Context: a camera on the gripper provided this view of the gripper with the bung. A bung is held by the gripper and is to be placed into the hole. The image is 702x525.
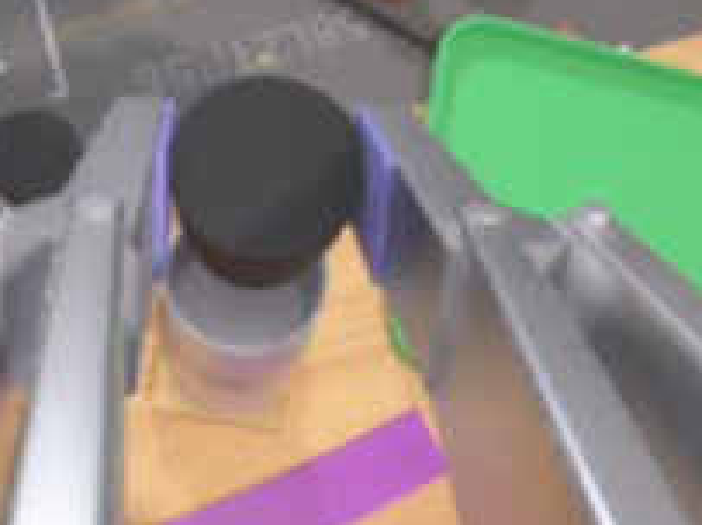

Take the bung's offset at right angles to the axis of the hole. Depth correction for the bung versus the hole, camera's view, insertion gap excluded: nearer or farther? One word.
nearer

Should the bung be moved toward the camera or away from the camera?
toward the camera

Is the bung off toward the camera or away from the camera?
away from the camera
